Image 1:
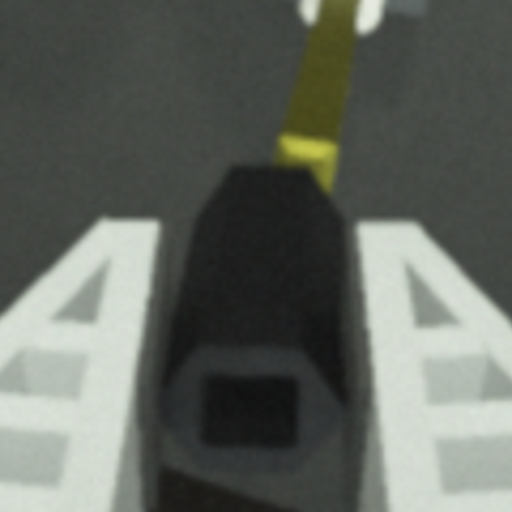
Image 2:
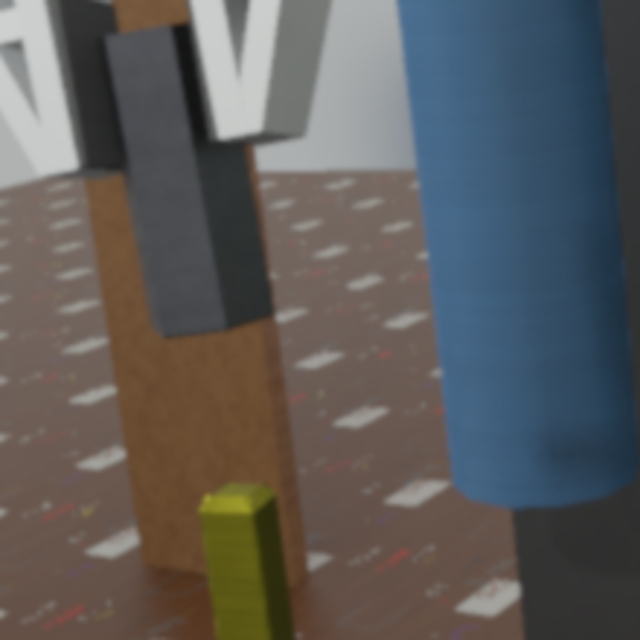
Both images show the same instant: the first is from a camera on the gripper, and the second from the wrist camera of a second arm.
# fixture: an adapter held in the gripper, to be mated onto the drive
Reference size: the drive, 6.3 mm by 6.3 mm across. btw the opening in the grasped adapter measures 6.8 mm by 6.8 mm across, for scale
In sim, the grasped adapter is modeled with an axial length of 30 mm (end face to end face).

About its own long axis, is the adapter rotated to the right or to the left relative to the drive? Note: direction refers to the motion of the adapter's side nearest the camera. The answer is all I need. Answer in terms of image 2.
right

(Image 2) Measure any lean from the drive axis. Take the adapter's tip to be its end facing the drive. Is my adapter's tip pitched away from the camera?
No.

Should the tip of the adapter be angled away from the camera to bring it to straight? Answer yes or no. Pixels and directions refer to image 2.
yes

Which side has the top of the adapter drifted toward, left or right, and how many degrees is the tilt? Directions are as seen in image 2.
Left, 2.8°

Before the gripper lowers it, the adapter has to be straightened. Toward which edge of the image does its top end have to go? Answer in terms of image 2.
Right

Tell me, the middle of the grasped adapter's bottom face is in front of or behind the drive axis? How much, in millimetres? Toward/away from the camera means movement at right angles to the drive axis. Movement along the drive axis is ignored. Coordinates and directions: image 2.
3.7 mm in front

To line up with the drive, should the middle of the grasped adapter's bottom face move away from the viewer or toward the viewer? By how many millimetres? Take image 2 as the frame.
3.7 mm away

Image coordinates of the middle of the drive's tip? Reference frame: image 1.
(302,172)

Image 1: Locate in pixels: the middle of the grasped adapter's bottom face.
(270,218)

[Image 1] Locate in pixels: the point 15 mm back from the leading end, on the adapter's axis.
(261,304)

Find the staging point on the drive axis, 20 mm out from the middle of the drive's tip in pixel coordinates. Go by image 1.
(282,256)

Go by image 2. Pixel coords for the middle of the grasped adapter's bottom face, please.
(213,323)

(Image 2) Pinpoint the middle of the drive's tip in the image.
(236,490)

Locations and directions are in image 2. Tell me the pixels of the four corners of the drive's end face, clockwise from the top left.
(203,498), (225,481), (269,482), (248,499)

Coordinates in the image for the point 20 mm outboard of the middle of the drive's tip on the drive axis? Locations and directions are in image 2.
(211,306)

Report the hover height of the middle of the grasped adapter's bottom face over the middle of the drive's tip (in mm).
18.9

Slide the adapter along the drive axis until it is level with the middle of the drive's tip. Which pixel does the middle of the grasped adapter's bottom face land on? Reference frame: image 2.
(238,501)

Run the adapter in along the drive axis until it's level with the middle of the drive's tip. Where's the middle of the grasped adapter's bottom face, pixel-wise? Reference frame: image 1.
(291,142)

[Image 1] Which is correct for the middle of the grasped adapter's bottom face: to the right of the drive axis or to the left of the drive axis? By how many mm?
1.9 mm left

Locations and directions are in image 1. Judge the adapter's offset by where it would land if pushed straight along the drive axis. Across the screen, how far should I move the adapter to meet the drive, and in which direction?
1.9 mm to the right
